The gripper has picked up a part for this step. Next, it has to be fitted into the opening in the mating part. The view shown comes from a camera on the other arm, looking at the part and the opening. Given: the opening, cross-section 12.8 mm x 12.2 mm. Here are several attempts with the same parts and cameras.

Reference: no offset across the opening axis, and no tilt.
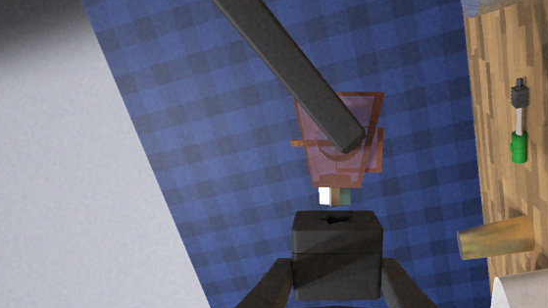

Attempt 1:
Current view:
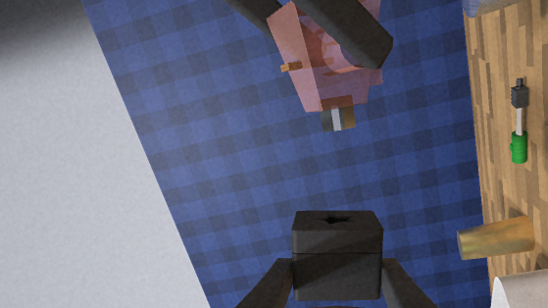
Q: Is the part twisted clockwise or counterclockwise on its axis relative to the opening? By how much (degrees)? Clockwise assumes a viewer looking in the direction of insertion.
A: Counterclockwise, 24°
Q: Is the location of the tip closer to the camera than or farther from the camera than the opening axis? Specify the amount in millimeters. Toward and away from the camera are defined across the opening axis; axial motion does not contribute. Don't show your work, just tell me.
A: Farther, 1.8 mm
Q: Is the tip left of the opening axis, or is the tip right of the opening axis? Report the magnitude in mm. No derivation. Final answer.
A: Right, 0.7 mm
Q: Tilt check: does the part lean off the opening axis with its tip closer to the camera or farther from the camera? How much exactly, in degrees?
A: Farther, 3°
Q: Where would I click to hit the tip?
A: [338, 129]

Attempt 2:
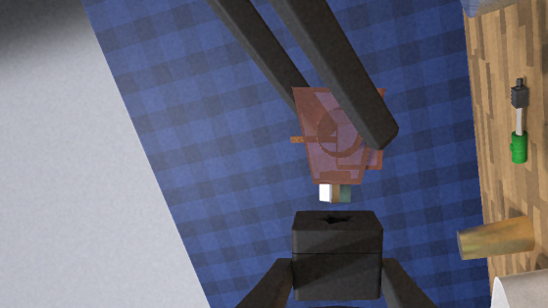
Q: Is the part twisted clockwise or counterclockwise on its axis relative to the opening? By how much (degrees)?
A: 0°
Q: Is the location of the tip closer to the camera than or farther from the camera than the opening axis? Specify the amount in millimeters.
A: Farther, 0.1 mm
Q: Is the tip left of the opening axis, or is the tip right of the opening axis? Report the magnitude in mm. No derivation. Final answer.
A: 0.0 mm
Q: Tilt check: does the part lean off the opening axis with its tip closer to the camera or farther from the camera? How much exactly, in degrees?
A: 0°
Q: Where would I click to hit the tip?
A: [336, 201]

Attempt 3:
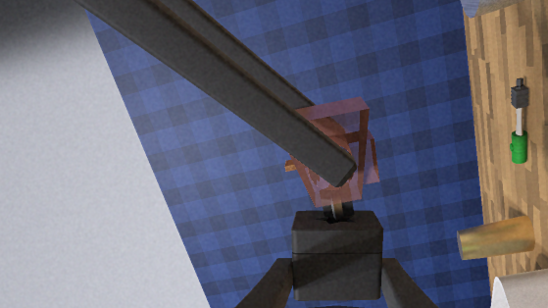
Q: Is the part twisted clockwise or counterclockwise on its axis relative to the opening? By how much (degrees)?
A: 0°
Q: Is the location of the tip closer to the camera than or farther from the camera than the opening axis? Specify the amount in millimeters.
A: Farther, 1.6 mm
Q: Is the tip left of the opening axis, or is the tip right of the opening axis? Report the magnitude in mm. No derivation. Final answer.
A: Right, 1.5 mm
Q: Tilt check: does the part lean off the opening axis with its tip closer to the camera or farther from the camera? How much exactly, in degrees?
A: Farther, 11°
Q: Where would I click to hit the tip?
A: [340, 214]

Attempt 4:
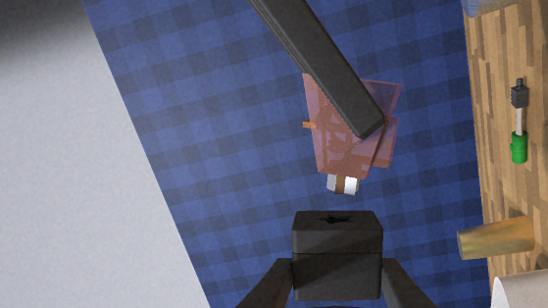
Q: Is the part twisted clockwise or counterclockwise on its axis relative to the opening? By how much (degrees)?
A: Clockwise, 14°
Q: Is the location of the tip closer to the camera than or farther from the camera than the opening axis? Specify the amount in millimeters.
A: Closer, 0.1 mm
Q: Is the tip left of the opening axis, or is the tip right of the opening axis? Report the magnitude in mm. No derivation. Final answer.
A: Right, 2.2 mm
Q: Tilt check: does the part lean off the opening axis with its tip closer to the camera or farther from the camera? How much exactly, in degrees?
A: Farther, 6°
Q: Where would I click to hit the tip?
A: [342, 191]

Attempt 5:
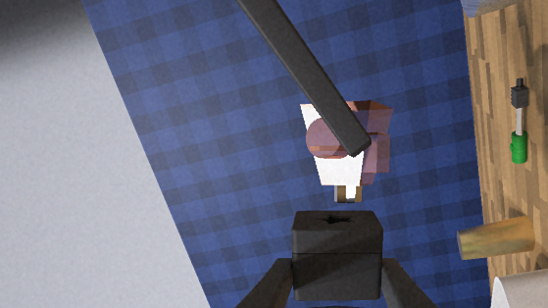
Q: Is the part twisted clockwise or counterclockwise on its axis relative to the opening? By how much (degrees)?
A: Clockwise, 28°
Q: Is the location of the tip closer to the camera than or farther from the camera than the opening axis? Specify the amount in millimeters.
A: Farther, 18.8 mm
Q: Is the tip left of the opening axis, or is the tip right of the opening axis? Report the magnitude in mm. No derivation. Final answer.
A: Right, 4.0 mm
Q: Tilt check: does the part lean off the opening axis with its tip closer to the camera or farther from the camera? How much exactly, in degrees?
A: Closer, 6°
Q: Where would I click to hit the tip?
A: [347, 202]

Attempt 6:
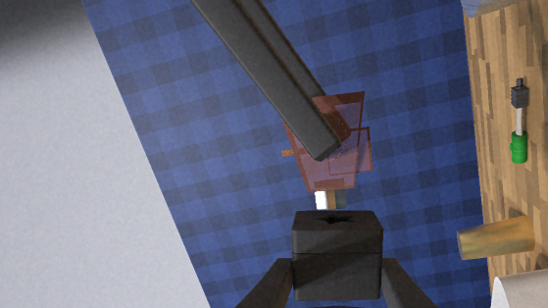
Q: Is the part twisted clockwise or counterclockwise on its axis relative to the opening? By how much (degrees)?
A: Clockwise, 3°
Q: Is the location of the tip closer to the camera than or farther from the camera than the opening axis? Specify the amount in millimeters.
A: Farther, 1.5 mm
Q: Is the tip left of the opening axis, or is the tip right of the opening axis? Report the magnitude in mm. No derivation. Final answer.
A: Left, 0.9 mm
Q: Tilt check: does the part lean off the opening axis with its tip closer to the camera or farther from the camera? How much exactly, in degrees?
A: Closer, 5°
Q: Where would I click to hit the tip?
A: [333, 208]

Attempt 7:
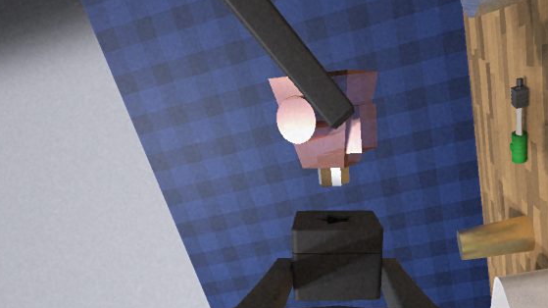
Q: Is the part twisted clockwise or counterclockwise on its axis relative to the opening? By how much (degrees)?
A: Clockwise, 28°
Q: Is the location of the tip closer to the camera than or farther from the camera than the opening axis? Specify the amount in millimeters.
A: Farther, 5.0 mm
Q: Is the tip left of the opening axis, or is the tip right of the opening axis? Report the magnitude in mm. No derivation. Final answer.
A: Left, 0.9 mm
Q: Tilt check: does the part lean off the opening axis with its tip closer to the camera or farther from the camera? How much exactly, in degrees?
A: Farther, 2°
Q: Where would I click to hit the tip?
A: [333, 184]
